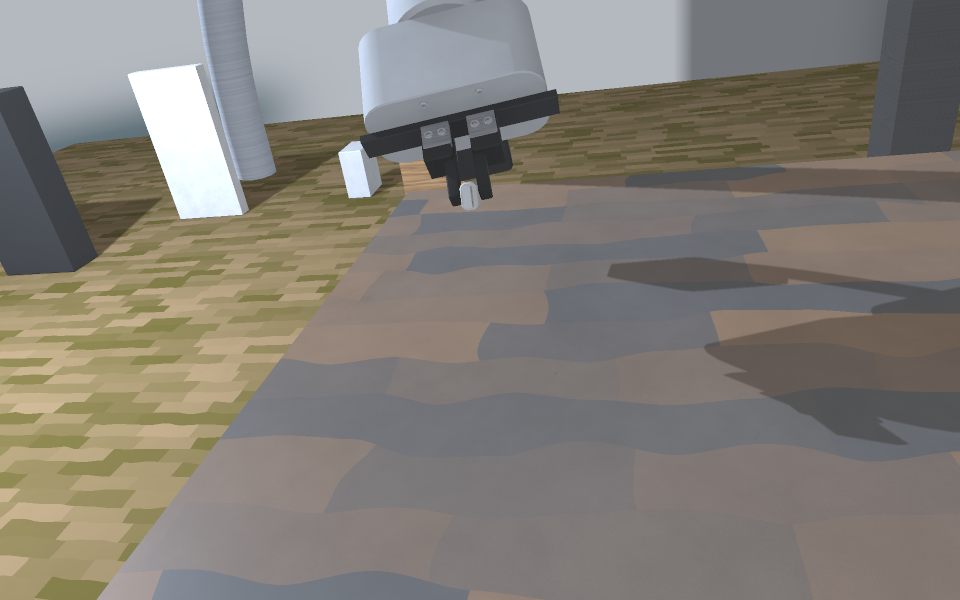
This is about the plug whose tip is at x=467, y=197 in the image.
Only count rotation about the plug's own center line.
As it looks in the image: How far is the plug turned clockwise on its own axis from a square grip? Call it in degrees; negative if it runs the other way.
6

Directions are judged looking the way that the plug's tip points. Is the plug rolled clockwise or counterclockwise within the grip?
Counterclockwise

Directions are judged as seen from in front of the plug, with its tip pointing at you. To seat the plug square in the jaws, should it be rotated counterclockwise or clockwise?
Counterclockwise
